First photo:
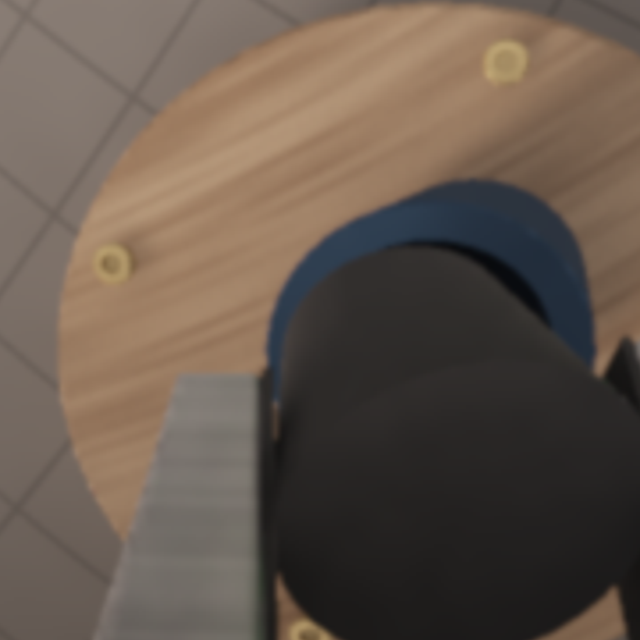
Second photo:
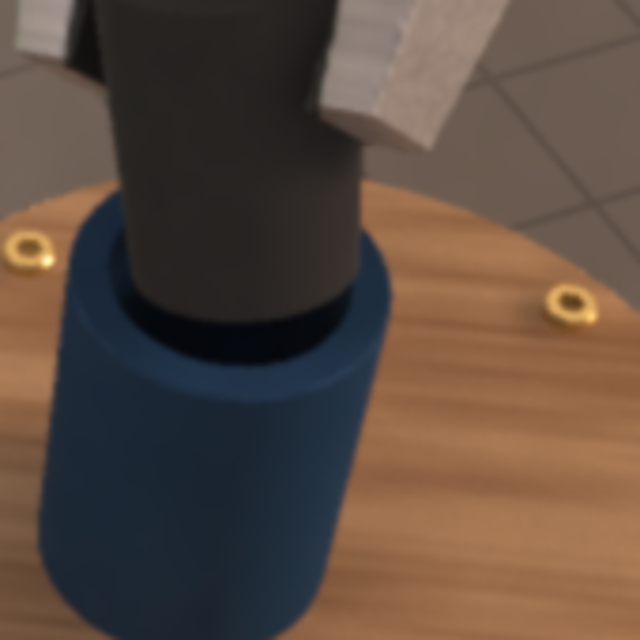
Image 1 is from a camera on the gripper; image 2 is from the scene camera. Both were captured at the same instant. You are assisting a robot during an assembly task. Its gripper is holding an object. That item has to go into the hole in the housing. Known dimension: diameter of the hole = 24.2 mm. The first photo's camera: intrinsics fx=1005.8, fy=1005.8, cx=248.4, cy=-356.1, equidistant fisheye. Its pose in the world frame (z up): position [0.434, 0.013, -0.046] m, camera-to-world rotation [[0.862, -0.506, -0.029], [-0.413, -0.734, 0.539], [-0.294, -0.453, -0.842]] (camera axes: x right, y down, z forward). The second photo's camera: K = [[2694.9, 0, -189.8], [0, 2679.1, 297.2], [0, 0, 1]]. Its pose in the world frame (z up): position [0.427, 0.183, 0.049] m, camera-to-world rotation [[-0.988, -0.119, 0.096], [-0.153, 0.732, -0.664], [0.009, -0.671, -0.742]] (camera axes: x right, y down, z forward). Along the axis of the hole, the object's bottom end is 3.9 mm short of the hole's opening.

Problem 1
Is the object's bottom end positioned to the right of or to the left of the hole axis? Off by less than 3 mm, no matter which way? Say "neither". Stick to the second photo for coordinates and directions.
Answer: neither

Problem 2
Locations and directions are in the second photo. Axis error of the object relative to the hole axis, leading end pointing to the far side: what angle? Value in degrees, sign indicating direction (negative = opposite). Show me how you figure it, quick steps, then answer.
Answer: If it were straight, the object would be seen about 44° from end-on
It's seen about 61° from end-on
Its tail end leans 61 - 44 = 17° to the far side, so its leading end points to the near side
Answer: -17

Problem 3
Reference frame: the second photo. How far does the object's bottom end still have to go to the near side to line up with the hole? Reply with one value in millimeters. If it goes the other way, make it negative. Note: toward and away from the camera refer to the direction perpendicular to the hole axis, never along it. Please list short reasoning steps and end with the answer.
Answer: The second photo: leading end at (244, 264), hole at (230, 275)
The first photo: leading end at (401, 352), hole at (427, 356)
Let g be the gap along the axis, d the offset away from the second photo's camera, and s the offset to the right in the second photo
s ≈ 1.2 mm
In the second photo it looks 1.3 mm out along the axis: 0.69 g + 0.73 d = 1.3
In the first photo it looks -2.2 mm across the axis (right is positive): 0.78 d - 0.63 s = -2.2
Solving: g = 3.8 mm, d = -1.9 mm
Answer: -1.9
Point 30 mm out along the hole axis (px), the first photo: (368, 444)
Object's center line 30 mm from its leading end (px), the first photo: (466, 508)
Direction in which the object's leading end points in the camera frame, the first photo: [0.00, 0.30, 0.95]
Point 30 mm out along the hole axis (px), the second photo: (271, 53)
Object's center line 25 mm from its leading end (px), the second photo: (231, 31)
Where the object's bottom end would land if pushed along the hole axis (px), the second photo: (239, 291)
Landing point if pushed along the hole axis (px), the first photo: (408, 344)
